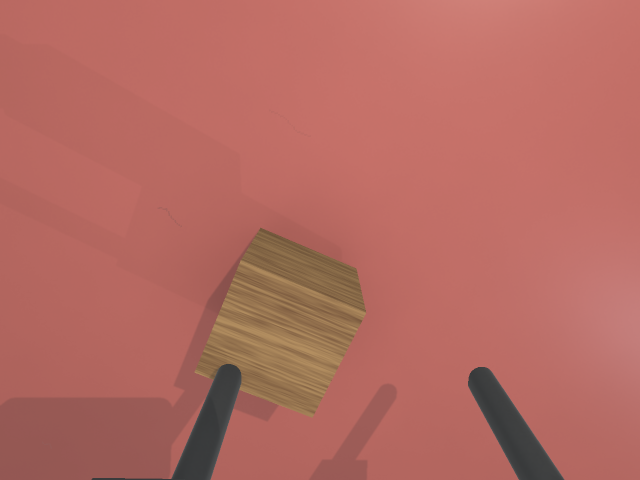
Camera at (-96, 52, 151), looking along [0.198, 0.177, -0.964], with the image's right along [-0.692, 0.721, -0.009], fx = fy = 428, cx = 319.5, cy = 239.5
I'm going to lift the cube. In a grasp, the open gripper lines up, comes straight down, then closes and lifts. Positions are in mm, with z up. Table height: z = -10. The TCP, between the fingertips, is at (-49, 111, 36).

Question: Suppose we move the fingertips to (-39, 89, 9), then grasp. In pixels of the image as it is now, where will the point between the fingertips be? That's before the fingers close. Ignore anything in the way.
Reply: (287, 312)

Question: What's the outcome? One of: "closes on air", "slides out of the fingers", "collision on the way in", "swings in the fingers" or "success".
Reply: success
